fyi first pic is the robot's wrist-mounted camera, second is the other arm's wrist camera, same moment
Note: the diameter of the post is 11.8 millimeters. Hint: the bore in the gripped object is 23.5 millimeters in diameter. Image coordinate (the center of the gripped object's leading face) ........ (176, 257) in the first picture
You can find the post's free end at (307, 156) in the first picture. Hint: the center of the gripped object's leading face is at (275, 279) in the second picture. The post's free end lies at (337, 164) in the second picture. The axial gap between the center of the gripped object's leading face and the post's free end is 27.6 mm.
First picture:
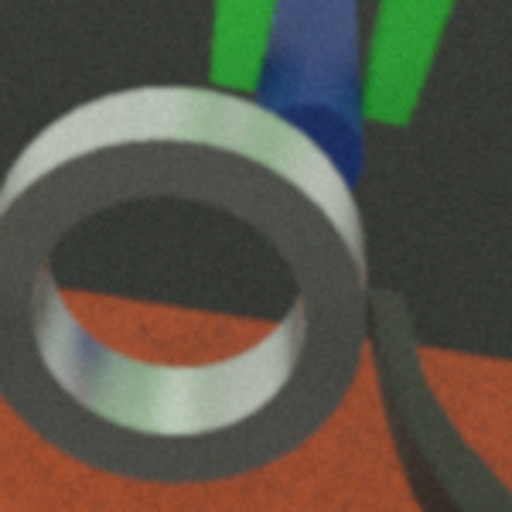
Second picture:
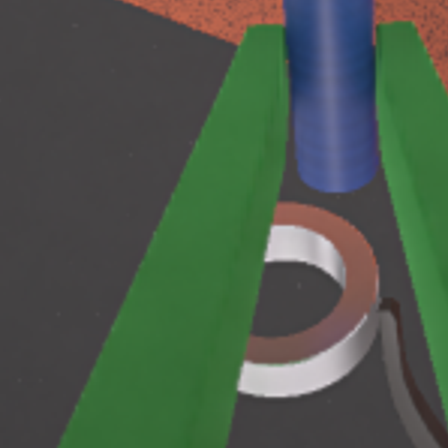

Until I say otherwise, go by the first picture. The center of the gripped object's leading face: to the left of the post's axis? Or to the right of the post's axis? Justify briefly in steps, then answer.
Leading end at (176, 257), post at (307, 156)
Gap along the axis ≈ 27.6 mm
Pushed straight on, it lands at (195, 149)
Its miss has a component of 111.4 px to the left
Scale that way ≈ 9.55 px/mm
Offset = 111.4 / 9.55 = 11.7 mm
Answer: Left
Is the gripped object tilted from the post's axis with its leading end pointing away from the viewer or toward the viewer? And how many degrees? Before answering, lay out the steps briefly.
Leading end at (176, 257)
10 mm back along its center line: (167, 315)
If it were straight, that would be at (167, 305)
The difference has a component of 9.9 px away from the viewer
At about 10.62 px/mm, that's 9.9 / 10.62 = 0.9 mm
Its back end leans asin(0.9 / 10) = 5° that way, so its leading end points toward the viewer
Answer: Toward, 5°
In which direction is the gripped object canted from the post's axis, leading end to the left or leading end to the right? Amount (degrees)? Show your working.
Leading end at (176, 257)
10 mm back along its center line: (167, 315)
If it were straight, that would be at (167, 305)
The difference has a component of 1.1 px to the right
At about 11.61 px/mm, that's 1.1 / 11.61 = 0.1 mm
Its back end leans asin(0.1 / 10) = 1° that way, so its leading end points to the left
Answer: Left, 1°
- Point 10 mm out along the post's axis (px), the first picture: (306, 192)
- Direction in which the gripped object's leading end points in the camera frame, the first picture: [0.07, -0.35, 0.93]
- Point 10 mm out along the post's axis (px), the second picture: (340, 212)
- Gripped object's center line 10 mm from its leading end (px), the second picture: (281, 311)
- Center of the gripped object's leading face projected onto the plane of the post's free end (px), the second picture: (259, 159)
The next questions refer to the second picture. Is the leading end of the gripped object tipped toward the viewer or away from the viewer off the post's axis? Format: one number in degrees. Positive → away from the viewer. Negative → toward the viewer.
-5
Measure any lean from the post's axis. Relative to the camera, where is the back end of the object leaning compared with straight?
Away from the camera
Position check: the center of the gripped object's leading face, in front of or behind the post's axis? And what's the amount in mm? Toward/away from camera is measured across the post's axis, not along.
Behind, 2.8 mm
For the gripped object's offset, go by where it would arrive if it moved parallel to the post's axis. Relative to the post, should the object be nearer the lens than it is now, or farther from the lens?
Nearer
